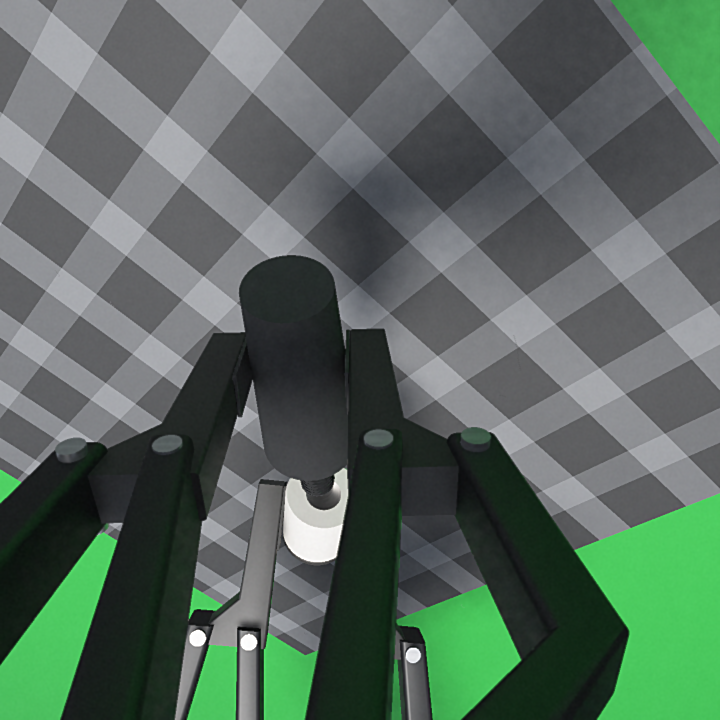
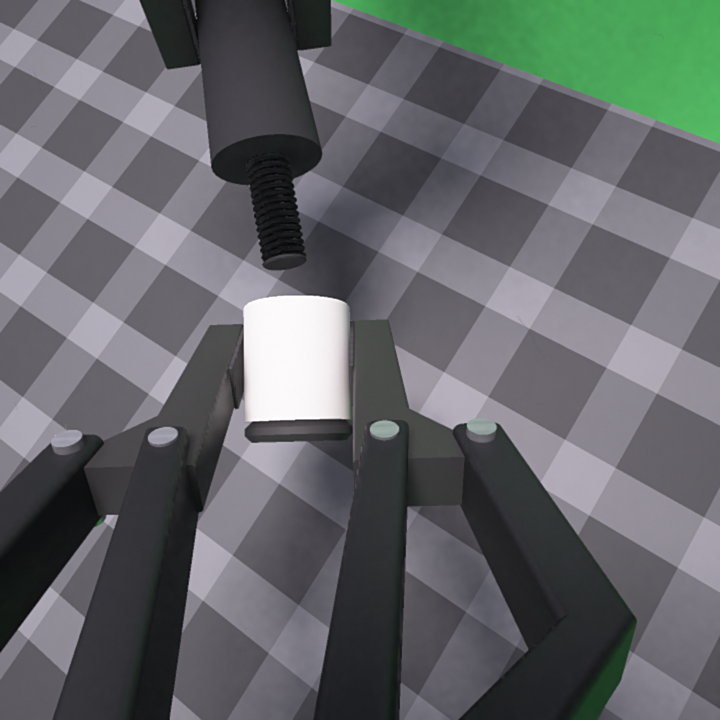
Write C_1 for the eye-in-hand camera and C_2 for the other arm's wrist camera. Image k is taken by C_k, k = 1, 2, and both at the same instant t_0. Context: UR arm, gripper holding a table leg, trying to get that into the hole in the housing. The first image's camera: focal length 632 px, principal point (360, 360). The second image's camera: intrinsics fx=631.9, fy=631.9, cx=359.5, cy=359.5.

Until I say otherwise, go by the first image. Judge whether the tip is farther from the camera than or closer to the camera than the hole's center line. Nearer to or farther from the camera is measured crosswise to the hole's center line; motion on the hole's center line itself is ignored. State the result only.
Closer
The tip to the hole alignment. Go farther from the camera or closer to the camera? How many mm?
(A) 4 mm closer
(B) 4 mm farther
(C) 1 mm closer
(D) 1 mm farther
D
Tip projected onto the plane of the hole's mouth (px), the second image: (285, 306)
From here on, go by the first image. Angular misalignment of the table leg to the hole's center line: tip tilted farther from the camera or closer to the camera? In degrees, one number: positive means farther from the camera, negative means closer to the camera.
+1
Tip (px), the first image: (318, 481)
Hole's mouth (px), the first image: (323, 493)
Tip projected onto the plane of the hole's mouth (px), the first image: (315, 496)
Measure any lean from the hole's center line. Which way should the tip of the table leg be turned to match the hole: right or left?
Left
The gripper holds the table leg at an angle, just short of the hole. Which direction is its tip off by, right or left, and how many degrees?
Right, 9 degrees
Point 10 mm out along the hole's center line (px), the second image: (296, 262)
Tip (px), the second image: (285, 264)
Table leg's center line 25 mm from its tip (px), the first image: (310, 435)
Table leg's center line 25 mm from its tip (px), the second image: (266, 155)
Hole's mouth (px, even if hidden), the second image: (297, 307)
